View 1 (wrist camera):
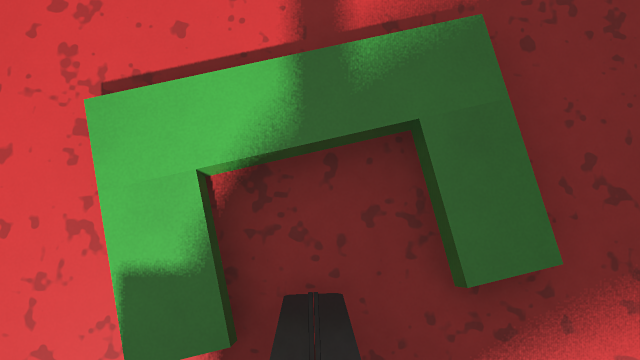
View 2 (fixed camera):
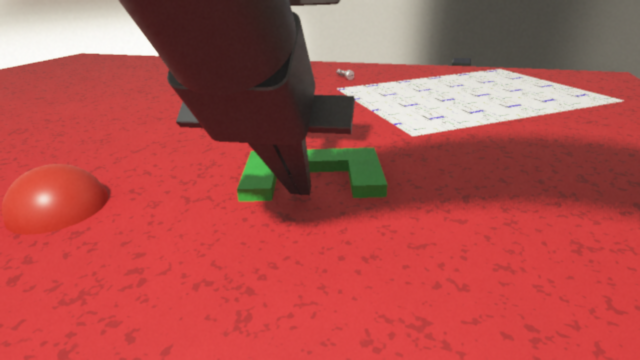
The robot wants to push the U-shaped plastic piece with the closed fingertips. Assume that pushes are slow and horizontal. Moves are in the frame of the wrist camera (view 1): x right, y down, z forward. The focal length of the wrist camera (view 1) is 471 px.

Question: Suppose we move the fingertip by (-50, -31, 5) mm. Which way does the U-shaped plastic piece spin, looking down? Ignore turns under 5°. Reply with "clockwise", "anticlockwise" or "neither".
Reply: clockwise
